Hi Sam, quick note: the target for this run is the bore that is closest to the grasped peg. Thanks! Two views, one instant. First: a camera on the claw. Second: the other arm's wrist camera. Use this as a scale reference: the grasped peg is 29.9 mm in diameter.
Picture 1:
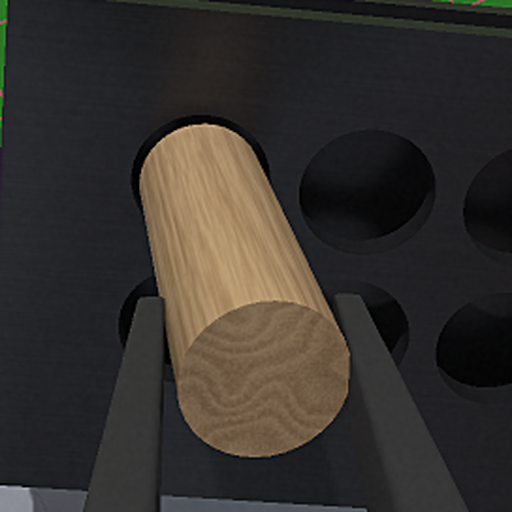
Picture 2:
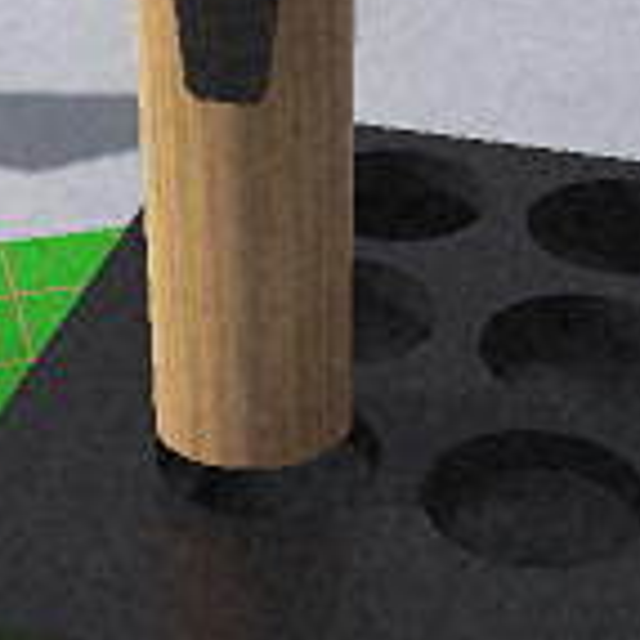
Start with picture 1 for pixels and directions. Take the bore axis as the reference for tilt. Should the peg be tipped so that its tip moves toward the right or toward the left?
Its tip should move toward the right.
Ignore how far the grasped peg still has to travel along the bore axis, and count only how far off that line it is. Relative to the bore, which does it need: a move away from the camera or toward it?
away
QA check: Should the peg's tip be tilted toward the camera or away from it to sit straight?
The tip should be tilted 2° toward the camera.
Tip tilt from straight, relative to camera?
2° away from the camera.
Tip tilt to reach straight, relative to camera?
2° toward the camera.
